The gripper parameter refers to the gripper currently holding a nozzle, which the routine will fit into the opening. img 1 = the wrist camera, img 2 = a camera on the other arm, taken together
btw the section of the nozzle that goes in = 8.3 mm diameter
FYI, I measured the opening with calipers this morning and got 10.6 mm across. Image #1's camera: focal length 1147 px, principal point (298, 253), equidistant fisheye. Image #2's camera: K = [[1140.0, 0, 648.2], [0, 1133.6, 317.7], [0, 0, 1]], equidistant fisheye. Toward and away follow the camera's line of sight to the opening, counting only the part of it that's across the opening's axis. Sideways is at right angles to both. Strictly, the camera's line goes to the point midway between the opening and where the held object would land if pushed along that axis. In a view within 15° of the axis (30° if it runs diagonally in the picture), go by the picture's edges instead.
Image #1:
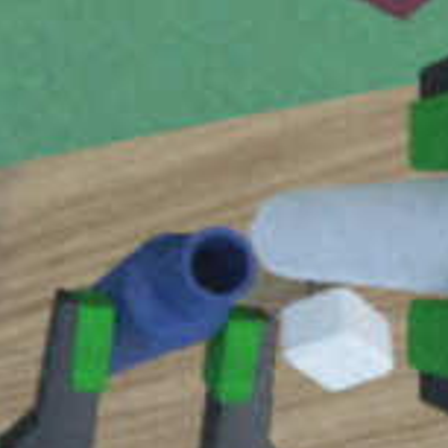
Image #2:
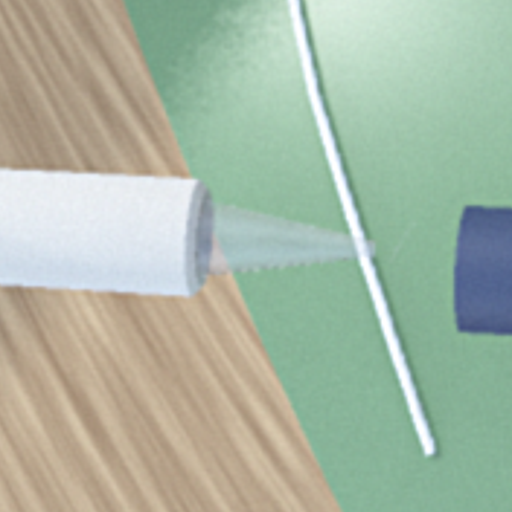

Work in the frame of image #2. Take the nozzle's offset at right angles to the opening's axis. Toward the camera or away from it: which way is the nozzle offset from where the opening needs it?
Away

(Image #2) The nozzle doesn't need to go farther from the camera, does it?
No, it doesn't.

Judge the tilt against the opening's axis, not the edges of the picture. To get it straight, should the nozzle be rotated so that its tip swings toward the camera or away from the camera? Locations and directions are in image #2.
Toward the camera

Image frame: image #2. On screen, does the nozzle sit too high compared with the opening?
Yes

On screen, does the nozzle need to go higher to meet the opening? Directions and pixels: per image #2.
No
